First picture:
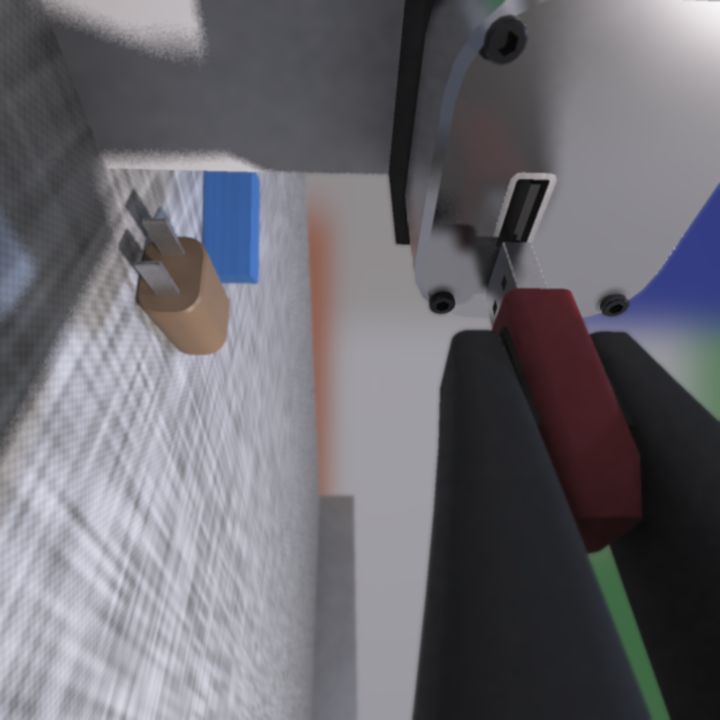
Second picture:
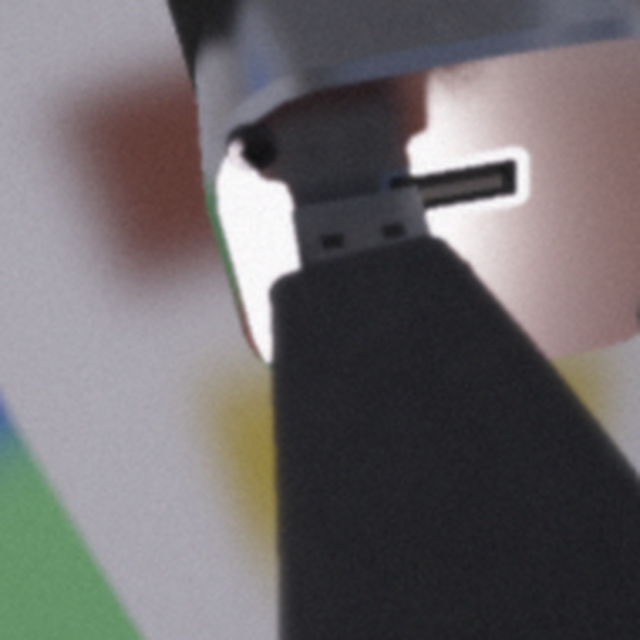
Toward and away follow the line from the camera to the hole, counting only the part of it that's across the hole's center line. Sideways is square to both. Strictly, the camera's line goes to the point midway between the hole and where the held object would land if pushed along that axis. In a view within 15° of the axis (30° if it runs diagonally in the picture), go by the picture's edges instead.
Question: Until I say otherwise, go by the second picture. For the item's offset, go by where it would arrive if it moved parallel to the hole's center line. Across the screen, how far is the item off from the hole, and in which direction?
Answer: 9.6 mm to the left
